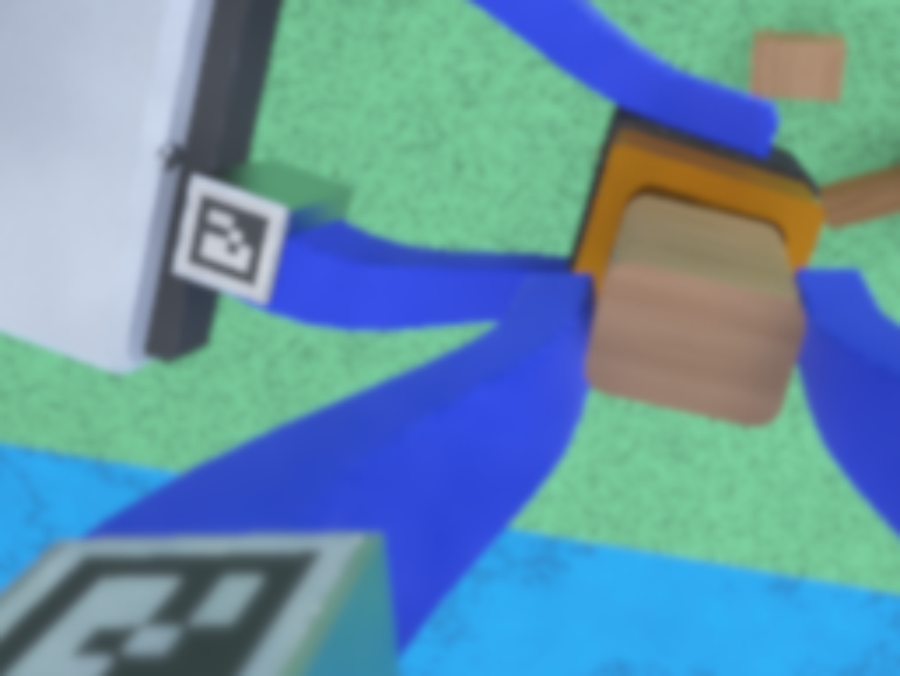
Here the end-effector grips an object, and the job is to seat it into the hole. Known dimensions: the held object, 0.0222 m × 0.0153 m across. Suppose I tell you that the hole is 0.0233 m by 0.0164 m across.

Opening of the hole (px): (696, 256)
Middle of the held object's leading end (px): (695, 263)
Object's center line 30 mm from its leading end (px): (694, 337)
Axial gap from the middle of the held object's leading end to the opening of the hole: 2.7 mm
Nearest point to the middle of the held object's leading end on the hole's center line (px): (697, 261)
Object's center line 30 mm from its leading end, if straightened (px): (706, 338)
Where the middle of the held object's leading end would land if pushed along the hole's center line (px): (694, 257)
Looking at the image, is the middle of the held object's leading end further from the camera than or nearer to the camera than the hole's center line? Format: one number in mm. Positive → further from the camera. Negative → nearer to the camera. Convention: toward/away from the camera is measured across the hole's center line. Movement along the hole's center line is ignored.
0.1
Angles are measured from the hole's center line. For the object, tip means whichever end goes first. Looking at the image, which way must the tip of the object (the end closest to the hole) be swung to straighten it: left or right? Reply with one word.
left
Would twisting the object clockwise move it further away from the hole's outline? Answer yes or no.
No
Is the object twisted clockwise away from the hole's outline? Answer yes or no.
No
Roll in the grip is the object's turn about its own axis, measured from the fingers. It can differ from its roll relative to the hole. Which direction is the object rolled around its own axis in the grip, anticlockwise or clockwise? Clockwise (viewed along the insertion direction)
Clockwise
